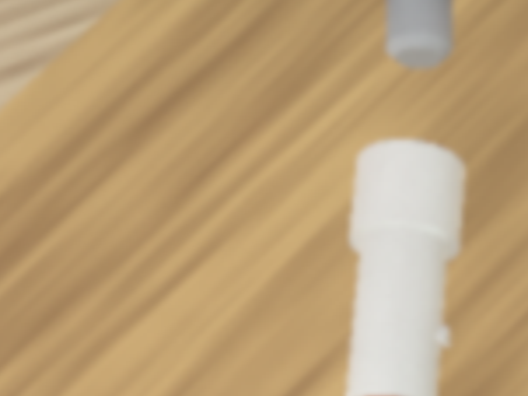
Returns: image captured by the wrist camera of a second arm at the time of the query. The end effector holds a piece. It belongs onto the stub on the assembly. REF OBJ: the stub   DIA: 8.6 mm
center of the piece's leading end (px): (411, 164)
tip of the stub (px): (419, 58)
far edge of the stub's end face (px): (419, 68)
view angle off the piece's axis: 63 degrees
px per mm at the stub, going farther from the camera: 3.5
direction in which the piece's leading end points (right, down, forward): [0.06, -0.96, 0.27]
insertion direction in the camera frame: [-0.01, -0.98, 0.17]
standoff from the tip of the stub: 14 mm
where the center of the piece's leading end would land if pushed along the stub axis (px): (411, 65)
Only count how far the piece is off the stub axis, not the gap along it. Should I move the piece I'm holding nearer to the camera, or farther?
I should move it nearer.
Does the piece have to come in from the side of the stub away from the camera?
Yes
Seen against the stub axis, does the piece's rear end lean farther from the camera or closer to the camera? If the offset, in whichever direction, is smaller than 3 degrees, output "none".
closer
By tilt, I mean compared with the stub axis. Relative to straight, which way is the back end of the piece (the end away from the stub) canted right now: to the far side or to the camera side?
Camera side
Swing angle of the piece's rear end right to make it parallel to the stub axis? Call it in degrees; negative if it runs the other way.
4
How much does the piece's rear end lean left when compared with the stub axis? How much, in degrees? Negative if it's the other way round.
4
